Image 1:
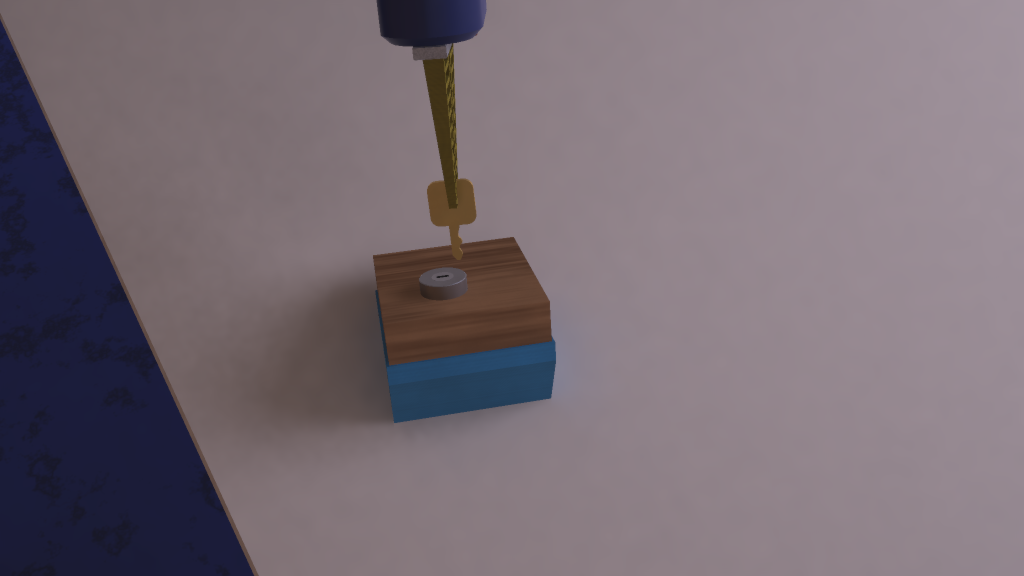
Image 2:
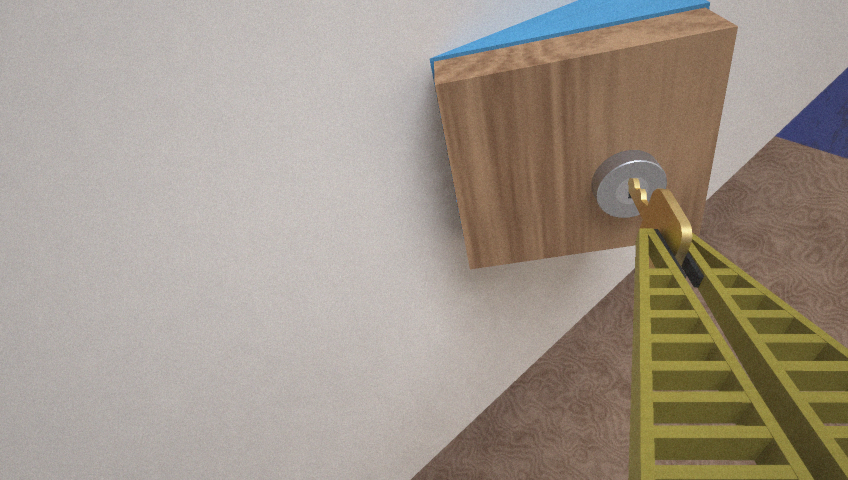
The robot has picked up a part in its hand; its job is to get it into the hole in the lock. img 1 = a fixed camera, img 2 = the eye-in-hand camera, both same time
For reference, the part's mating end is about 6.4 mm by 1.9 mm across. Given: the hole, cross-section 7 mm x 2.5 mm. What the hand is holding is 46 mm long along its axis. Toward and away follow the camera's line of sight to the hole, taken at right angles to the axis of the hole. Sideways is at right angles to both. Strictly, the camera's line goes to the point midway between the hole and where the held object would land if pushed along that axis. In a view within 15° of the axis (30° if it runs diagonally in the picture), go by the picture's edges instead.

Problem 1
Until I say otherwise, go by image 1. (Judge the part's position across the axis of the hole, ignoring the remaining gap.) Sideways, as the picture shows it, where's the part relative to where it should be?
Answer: Too far right
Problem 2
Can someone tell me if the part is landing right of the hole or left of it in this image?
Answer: It's landing right of it.
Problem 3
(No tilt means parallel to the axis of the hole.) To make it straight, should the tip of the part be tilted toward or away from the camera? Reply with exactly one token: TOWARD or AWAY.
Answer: AWAY
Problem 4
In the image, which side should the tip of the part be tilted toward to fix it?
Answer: Left
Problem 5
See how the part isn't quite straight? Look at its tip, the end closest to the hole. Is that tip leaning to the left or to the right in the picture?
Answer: Right
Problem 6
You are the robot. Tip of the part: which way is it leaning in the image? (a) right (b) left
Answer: a
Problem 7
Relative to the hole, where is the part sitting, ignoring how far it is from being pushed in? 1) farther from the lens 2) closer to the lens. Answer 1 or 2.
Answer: 1
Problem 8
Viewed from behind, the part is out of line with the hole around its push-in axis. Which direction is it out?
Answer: Clockwise
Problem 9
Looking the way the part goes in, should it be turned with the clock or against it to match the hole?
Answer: Against it
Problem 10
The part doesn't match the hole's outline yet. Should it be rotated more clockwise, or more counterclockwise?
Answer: It should be rotated more counterclockwise.
